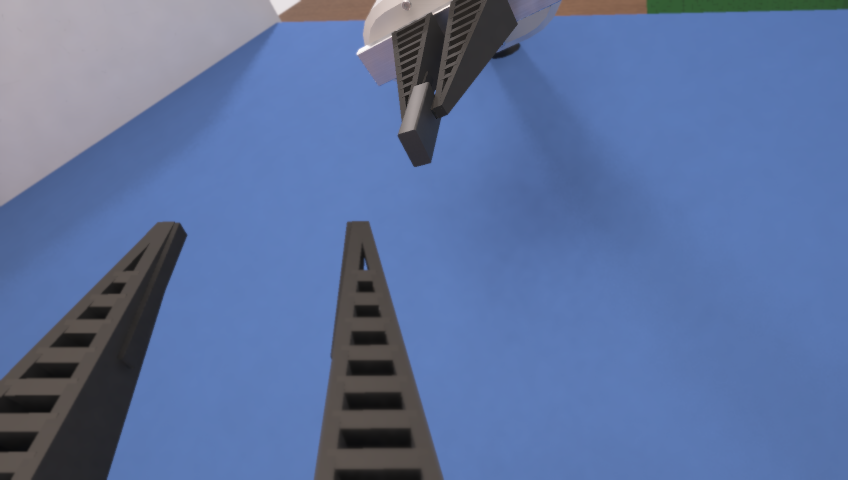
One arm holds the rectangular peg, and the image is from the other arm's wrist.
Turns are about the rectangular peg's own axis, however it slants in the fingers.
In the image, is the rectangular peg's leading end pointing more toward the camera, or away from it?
Toward
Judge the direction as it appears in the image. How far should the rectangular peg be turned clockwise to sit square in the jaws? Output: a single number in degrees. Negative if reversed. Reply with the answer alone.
-7.0
